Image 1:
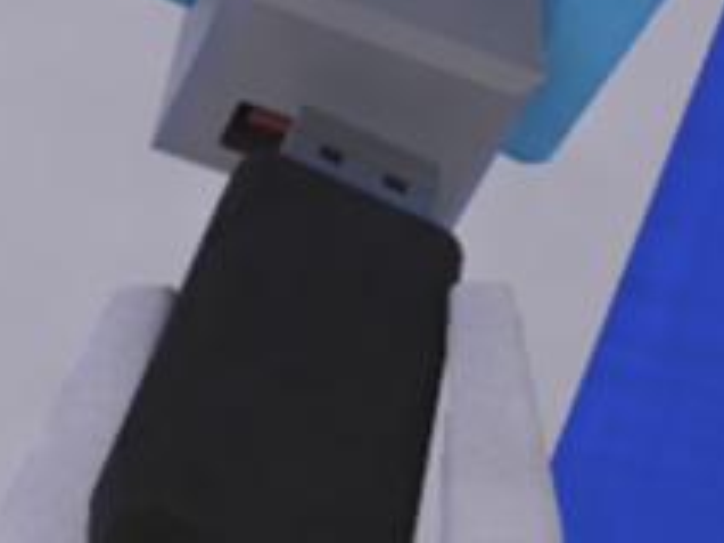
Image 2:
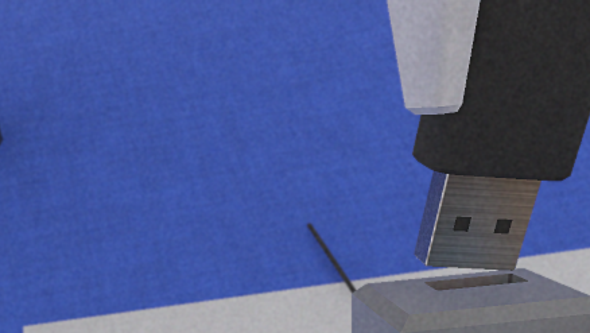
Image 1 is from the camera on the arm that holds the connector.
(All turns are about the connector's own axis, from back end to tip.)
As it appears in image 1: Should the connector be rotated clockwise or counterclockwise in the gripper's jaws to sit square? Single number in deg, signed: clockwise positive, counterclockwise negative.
-26
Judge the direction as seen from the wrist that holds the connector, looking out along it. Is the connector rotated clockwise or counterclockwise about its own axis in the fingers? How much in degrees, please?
clockwise, 26°
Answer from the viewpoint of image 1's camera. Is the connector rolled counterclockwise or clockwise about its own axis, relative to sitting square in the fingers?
clockwise
